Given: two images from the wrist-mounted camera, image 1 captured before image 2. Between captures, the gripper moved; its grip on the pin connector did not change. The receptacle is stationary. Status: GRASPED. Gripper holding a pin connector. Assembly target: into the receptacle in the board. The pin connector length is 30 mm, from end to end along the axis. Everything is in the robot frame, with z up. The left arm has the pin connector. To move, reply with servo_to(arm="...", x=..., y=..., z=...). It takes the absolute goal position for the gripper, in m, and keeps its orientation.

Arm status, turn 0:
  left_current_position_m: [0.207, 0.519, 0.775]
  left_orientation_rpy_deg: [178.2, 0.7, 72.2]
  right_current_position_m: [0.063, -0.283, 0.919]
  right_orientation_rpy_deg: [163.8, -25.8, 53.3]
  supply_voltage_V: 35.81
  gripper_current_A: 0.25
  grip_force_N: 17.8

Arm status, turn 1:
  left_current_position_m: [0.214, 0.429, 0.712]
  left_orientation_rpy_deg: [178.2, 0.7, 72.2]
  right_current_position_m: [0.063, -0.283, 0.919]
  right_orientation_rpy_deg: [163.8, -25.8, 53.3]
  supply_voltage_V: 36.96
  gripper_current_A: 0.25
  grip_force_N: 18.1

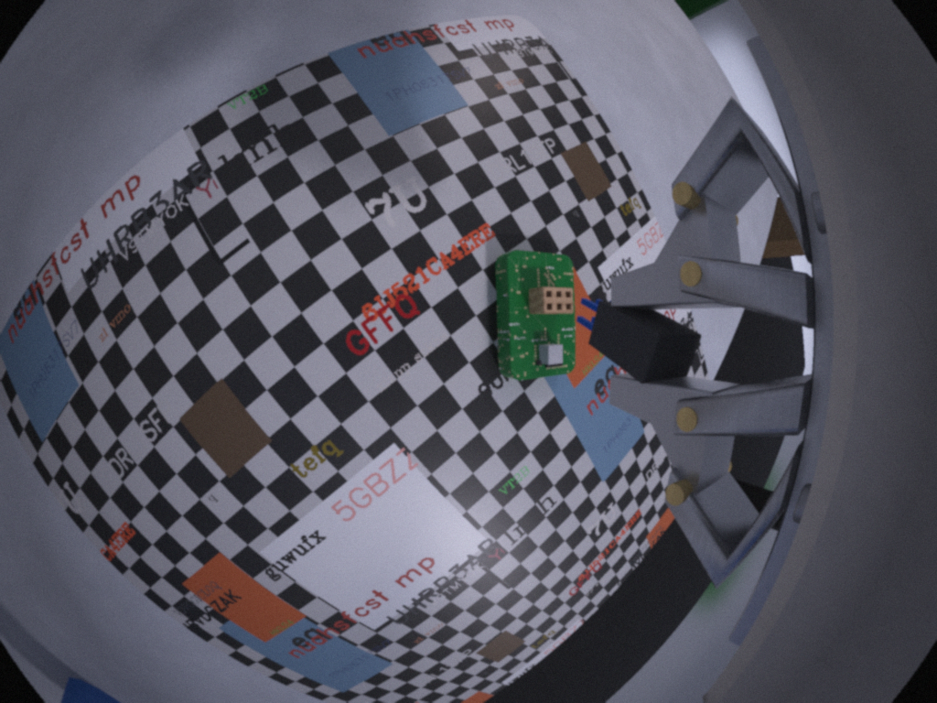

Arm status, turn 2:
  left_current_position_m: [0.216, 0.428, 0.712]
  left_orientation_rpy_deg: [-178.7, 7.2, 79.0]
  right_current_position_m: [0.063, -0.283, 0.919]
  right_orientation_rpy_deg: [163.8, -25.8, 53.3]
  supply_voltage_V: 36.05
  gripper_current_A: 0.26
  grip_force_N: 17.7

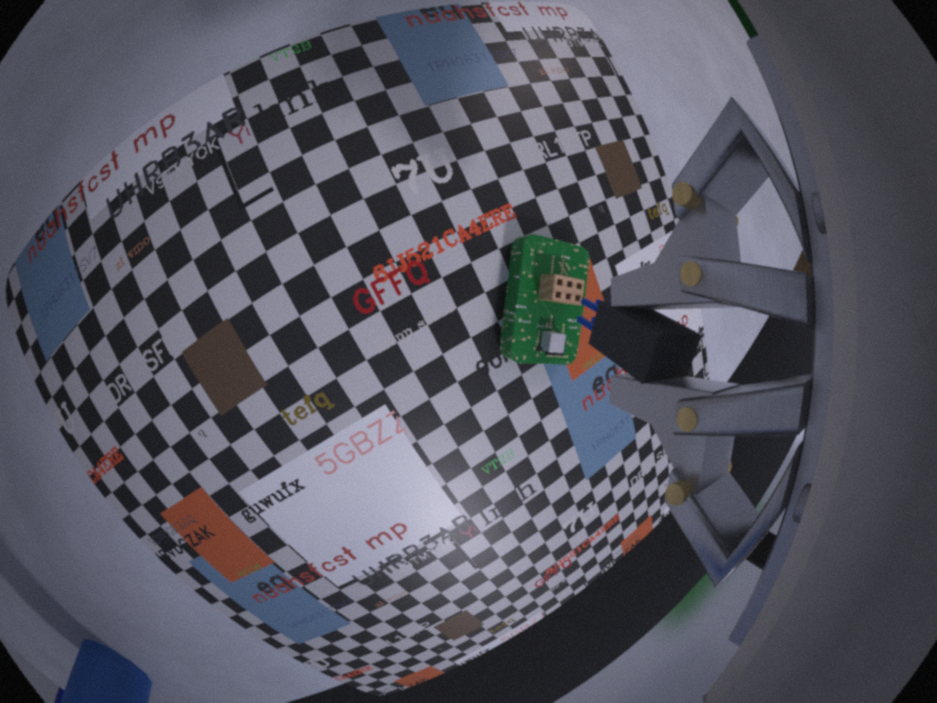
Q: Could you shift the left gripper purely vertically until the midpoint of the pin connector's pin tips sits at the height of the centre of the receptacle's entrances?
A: servo_to(arm="left", x=0.216, y=0.428, z=0.672)
